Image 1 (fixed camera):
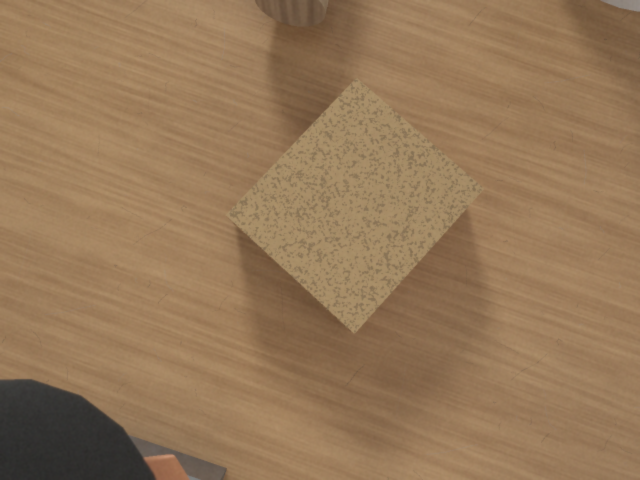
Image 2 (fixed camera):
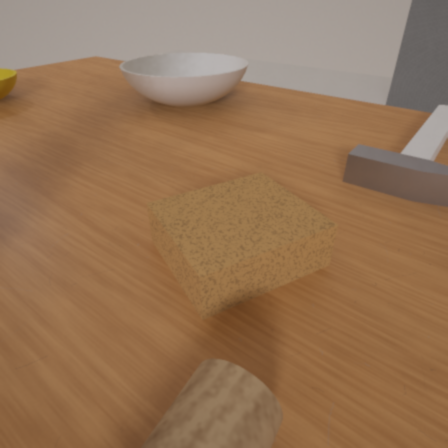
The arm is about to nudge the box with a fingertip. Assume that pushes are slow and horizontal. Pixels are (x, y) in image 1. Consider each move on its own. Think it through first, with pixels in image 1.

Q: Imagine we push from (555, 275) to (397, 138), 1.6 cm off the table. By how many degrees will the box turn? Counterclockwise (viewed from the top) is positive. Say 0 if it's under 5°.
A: Center of mass: (353, 208)
Looking along the push, its line passes 3.0 cm right of the center of mass.
Pushing on the right turns it counterclockwise.
Answer: 40

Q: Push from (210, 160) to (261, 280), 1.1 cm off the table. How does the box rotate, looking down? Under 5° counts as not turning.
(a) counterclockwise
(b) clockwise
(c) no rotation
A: Center of mass: (353, 208)
Looking along the push, its line passes 4.2 cm right of the center of mass.
Pushing on the right turns it counterclockwise.
Answer: a
